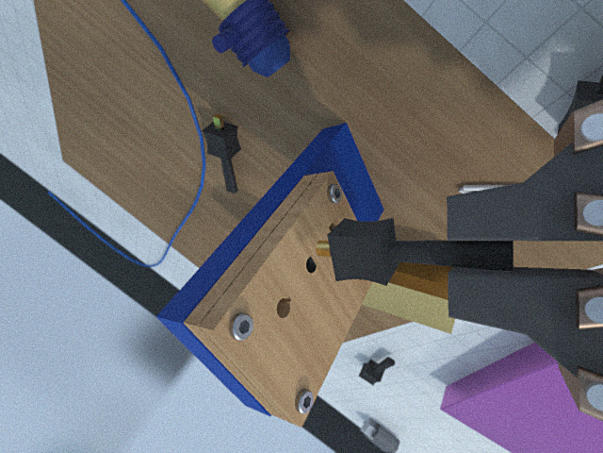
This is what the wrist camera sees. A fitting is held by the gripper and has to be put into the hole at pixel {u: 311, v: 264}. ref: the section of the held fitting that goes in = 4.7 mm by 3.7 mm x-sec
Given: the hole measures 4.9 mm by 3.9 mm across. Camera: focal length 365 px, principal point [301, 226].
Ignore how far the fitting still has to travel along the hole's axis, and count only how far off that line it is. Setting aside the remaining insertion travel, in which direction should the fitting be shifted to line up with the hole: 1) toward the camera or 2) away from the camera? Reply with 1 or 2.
2
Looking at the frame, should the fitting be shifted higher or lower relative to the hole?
Lower
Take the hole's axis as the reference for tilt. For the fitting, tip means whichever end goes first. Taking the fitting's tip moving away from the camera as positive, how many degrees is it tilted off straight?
-9.6°
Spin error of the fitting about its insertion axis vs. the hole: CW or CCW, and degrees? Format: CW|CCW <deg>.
CW 18.2
